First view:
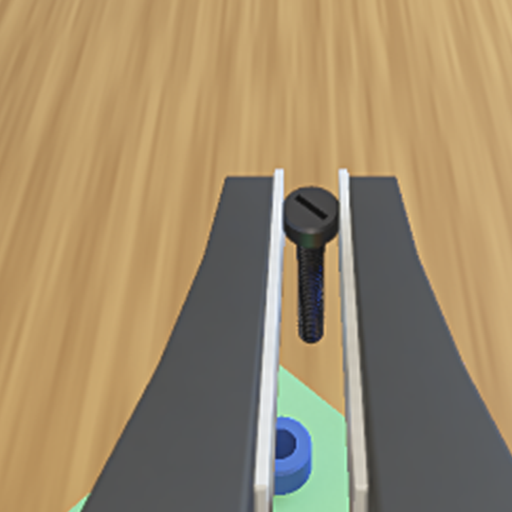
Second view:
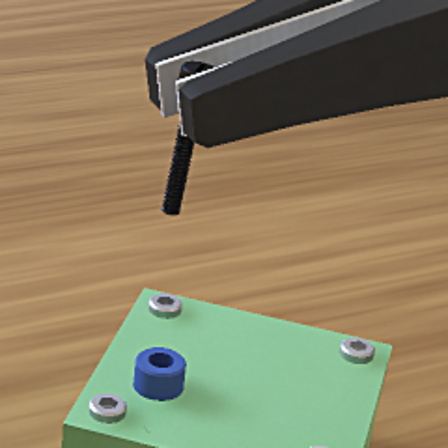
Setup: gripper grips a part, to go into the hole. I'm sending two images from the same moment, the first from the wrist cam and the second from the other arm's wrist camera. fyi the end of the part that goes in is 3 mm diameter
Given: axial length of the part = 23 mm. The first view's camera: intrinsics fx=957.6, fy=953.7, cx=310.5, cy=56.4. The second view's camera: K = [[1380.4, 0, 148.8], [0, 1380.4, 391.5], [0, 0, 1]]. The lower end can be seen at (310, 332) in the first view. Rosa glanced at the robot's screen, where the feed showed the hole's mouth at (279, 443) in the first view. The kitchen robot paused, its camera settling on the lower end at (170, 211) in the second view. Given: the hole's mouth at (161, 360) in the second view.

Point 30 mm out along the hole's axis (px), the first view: (274, 296)
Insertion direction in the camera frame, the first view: [0.00, 0.79, 0.61]
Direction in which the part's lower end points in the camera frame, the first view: [0.00, 0.72, 0.69]
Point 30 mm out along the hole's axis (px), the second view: (179, 194)
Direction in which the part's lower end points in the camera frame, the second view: [-0.18, 0.82, 0.54]
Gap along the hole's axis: 24.9 mm
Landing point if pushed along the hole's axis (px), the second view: (156, 345)
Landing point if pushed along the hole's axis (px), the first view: (311, 451)
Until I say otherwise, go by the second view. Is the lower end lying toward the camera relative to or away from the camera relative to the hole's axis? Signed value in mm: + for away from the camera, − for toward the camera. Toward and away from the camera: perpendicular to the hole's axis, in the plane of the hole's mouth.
4.0
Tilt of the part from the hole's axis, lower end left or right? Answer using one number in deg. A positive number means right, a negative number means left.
-5
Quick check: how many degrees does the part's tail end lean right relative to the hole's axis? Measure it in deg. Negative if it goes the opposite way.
5
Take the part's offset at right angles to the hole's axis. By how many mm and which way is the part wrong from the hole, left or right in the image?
1.1 mm left
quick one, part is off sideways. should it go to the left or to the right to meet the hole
to the right
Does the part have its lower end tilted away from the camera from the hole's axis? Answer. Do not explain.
No
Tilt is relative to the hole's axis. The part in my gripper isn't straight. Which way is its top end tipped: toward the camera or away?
Away from the camera.
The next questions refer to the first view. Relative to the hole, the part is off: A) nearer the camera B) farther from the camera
A
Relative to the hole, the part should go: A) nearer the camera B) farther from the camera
B
